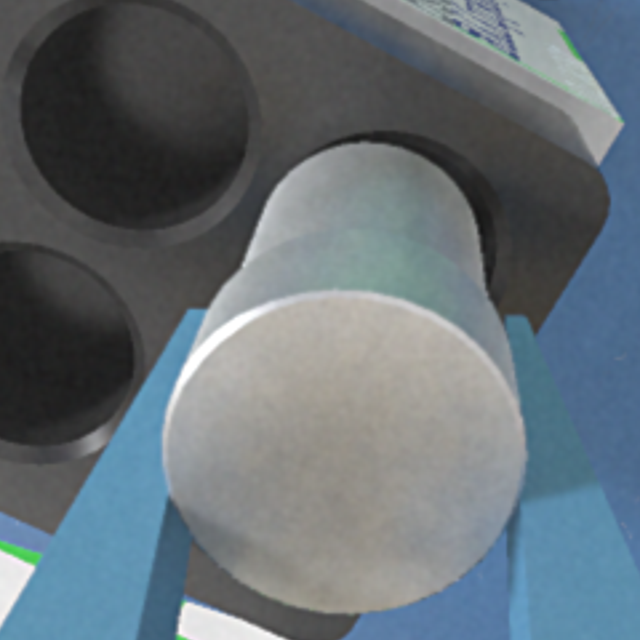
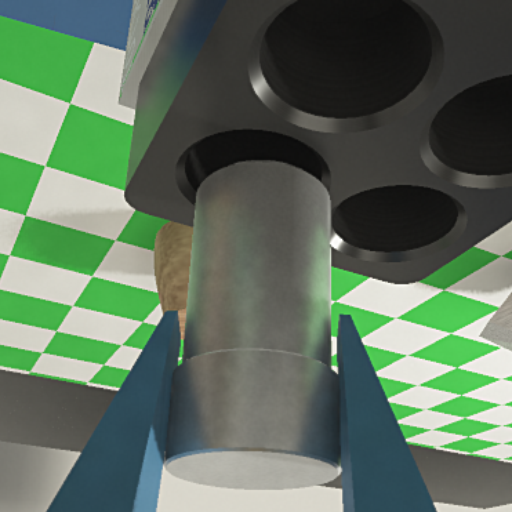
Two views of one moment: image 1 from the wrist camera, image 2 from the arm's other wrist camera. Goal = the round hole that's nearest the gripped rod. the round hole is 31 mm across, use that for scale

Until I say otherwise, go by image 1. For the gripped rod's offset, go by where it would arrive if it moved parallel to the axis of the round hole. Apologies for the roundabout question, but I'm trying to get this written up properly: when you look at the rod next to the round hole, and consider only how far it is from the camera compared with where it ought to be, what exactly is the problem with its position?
It's too close to the camera

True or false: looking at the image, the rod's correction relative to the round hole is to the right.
True

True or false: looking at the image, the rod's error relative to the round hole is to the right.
False
